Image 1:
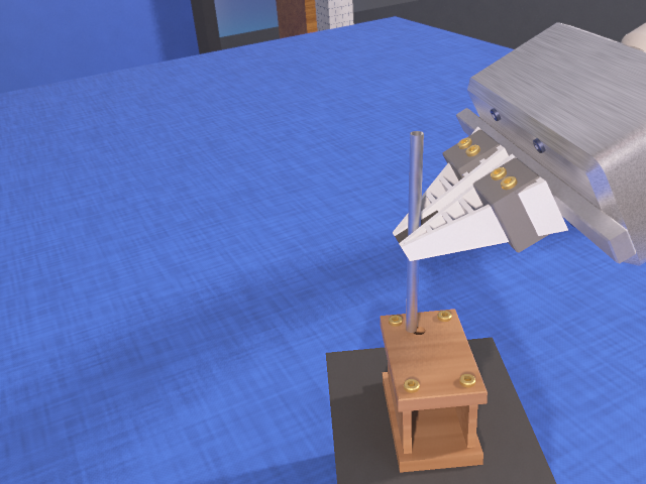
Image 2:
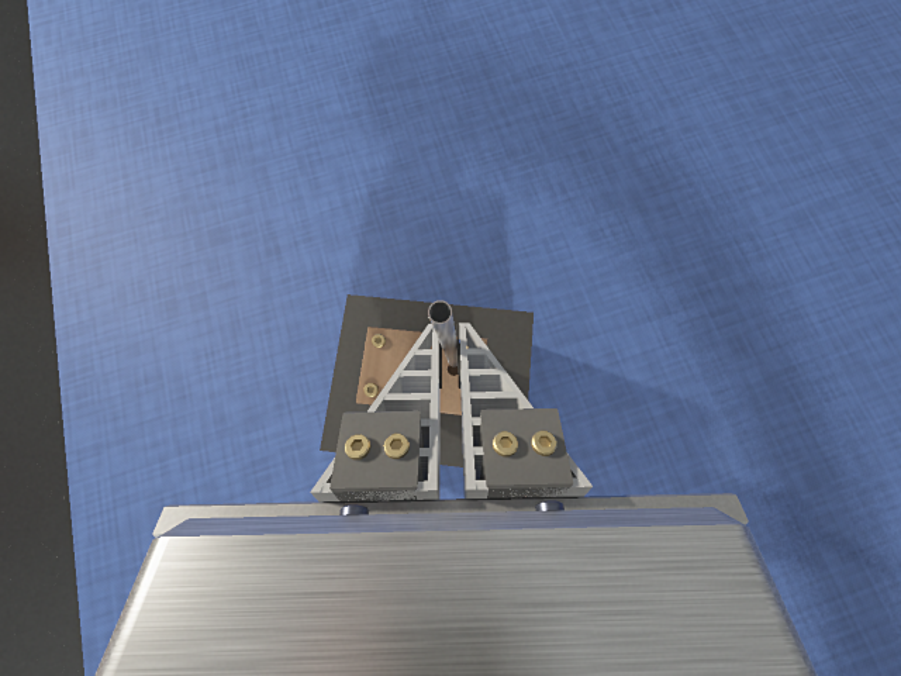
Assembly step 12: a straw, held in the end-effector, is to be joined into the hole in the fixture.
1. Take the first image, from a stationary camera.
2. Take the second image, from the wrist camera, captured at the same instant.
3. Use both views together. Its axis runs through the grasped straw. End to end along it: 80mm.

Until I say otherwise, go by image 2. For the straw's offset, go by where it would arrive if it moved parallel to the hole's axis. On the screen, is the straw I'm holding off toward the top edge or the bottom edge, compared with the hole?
top
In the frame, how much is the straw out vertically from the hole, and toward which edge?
3.0 mm, toward the top edge
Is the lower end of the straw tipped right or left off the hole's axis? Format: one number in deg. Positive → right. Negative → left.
1
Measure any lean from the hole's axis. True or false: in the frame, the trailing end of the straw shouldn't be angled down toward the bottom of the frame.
True
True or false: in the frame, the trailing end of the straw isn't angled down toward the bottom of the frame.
False
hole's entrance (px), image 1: (418, 330)
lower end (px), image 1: (411, 329)
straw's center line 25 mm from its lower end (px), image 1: (412, 274)
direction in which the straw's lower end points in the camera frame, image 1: [0.04, 0.86, 0.50]
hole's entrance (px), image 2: (453, 369)
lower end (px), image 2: (454, 361)
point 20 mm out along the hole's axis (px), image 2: (452, 361)
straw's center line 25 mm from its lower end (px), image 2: (451, 352)
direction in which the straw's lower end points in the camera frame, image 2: [0.04, 0.19, 0.98]
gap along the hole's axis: 1.3 mm
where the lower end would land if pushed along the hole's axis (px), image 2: (454, 361)
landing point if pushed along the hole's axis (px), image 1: (411, 331)
